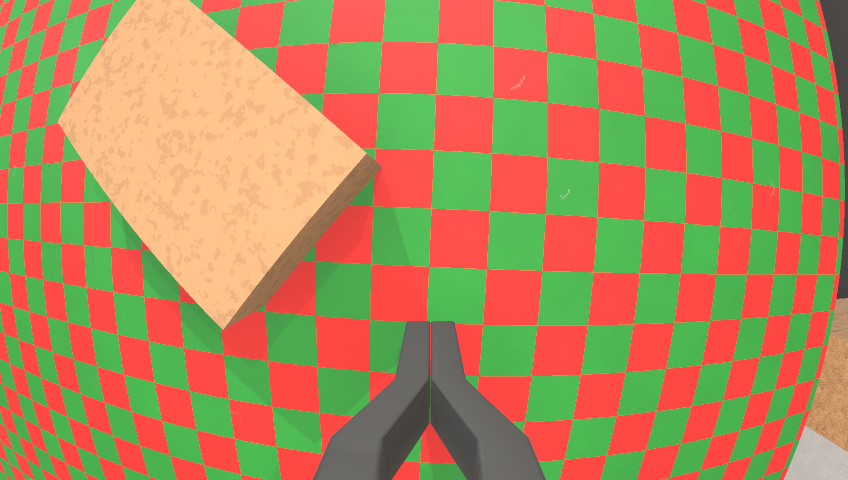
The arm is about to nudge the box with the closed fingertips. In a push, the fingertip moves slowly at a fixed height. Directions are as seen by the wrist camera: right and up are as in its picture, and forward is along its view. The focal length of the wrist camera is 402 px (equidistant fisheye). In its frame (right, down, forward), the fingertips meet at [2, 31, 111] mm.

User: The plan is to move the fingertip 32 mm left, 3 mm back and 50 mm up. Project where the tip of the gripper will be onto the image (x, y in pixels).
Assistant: [316, 170]

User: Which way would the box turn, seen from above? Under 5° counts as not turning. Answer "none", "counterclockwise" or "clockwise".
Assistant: counterclockwise
